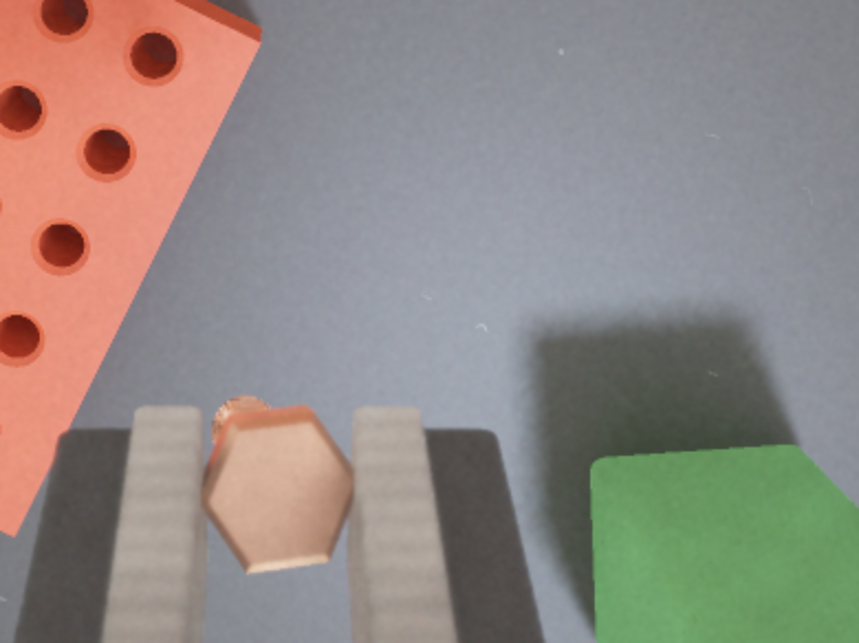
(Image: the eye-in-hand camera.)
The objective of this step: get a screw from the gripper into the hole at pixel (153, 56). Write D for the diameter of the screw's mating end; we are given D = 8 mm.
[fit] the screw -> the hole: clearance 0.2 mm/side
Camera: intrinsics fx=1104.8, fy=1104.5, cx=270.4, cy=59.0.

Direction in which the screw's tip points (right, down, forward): [-0.11, 0.18, 0.98]
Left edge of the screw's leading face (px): (212, 429)
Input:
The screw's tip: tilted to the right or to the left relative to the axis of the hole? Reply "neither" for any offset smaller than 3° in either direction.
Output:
Left
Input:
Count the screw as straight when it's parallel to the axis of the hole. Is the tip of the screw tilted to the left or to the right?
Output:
The tip is tilted to the left.
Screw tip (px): (244, 429)
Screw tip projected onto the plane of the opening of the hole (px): (253, 243)
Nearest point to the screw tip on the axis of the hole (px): (86, 143)
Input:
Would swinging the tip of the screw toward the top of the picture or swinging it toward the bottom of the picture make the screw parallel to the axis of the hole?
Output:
Up
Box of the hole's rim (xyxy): [129, 33, 176, 79]
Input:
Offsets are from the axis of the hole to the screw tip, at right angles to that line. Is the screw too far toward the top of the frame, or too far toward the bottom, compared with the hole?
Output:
Too far toward the bottom
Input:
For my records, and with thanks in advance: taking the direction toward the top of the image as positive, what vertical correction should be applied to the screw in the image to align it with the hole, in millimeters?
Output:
+35 mm
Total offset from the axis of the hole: 39 mm
